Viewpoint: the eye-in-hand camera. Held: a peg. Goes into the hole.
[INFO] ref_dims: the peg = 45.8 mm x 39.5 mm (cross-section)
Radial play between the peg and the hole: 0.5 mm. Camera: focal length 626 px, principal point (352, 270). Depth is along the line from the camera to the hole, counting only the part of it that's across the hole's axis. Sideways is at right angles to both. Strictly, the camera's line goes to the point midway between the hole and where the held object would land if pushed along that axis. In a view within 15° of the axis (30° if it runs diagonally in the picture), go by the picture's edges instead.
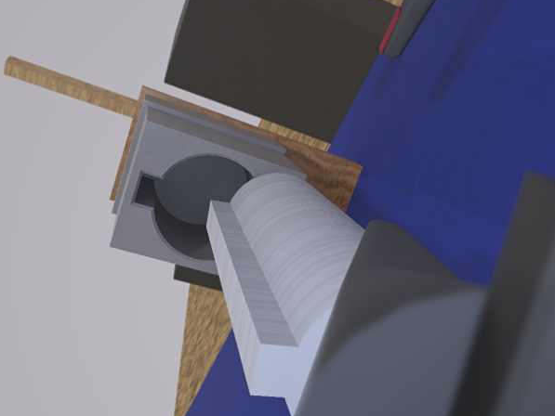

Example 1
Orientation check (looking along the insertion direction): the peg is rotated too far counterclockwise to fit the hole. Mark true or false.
True

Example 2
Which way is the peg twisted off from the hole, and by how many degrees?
Counterclockwise, 8°

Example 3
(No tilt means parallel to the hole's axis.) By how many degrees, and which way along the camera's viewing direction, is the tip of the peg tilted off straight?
2° away from the camera

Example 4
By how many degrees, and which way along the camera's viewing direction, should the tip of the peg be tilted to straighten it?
2° toward the camera

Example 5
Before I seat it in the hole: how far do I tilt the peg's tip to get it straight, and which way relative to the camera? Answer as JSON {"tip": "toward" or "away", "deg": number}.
{"tip": "toward", "deg": 2}

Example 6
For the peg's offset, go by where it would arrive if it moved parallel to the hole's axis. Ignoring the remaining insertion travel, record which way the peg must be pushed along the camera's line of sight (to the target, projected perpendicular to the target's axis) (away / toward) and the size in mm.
Toward, 15.7 mm

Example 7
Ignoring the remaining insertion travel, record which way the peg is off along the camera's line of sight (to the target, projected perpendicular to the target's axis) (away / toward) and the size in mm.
Away, 15.7 mm

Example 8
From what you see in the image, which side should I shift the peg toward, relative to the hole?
The left
